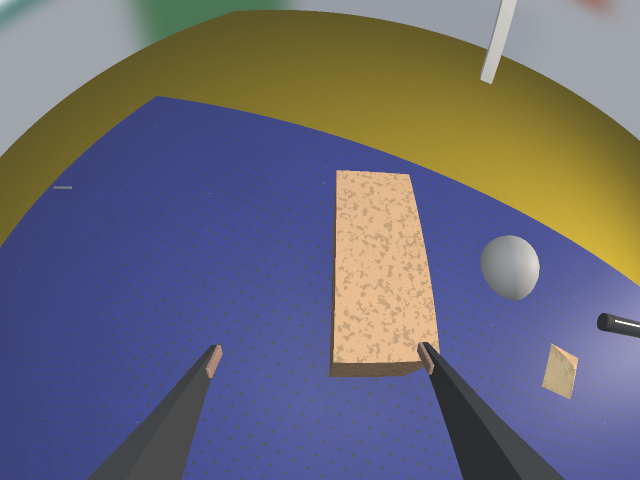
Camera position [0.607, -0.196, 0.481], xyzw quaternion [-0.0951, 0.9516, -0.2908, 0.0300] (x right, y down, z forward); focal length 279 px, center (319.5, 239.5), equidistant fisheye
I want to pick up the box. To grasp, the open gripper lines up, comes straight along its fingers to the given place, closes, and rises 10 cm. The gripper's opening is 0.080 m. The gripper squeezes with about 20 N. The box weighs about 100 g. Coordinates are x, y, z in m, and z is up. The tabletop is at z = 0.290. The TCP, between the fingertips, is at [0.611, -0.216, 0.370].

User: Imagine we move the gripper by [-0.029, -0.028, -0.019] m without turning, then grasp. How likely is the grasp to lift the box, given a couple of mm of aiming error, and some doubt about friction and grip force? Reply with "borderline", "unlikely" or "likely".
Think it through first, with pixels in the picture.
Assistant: Open fingertips: [308, 317] and [460, 308]
Their height above the table: 0.061 m
Way in: clear.
The fingers overlap it by 0.007 m from their tips.
Width at the pads: 0.050 m
Once gripped, the pads press on it head-on.
Weight: about 100 g
Center of mass: [372, 274]
The pads can hold that.
Answer: likely

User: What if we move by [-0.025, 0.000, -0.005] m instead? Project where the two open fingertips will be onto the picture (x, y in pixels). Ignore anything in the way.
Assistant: [281, 366] and [464, 353]

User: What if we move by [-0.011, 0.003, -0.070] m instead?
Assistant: [272, 380] and [397, 376]
